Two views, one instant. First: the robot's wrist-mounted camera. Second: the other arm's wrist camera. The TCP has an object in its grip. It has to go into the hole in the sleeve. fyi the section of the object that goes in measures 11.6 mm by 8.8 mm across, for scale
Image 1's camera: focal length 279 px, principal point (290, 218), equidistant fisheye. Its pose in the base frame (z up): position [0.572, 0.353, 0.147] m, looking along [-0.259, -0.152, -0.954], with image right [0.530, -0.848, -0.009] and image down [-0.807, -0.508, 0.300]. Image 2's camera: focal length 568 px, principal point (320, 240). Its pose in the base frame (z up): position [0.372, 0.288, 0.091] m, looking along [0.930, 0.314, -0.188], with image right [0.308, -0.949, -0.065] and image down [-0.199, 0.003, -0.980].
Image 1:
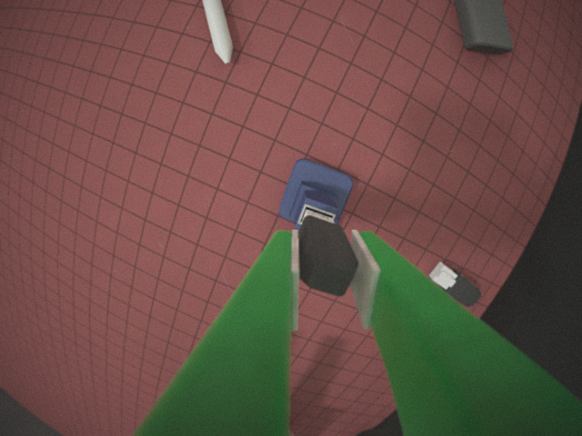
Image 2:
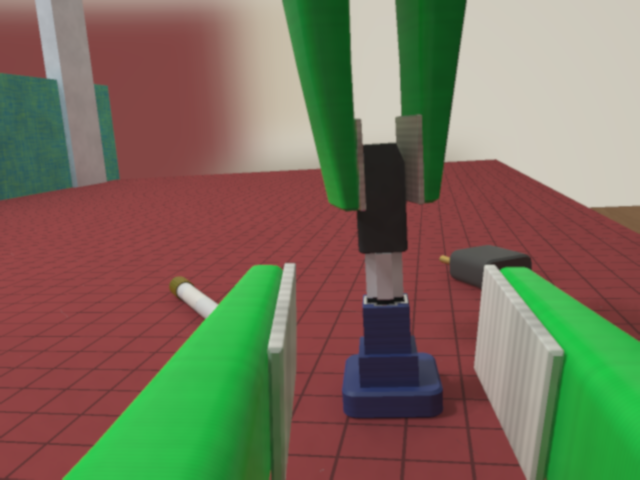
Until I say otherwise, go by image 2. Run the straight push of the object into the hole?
Yes. It's lined up and straight, so push it straight in.
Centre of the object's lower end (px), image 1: (316, 220)
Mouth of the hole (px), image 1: (316, 219)
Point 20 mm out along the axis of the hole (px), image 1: (321, 236)
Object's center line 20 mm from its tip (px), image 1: (320, 238)
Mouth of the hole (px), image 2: (385, 299)
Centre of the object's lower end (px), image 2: (385, 294)
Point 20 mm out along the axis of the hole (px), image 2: (382, 239)
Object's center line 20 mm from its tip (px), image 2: (382, 234)
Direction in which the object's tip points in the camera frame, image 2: [0.07, 0.98, 0.20]
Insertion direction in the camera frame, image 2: [0.07, 0.98, 0.19]
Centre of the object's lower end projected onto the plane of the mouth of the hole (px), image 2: (385, 299)
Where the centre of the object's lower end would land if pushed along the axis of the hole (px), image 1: (316, 219)
